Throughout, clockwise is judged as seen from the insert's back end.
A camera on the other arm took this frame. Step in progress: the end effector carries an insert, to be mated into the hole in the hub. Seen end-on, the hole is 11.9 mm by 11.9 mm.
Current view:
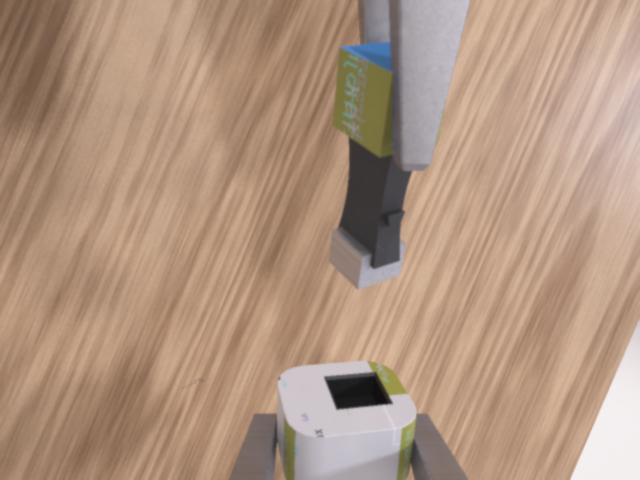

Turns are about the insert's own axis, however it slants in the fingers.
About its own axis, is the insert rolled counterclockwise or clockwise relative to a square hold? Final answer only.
counterclockwise
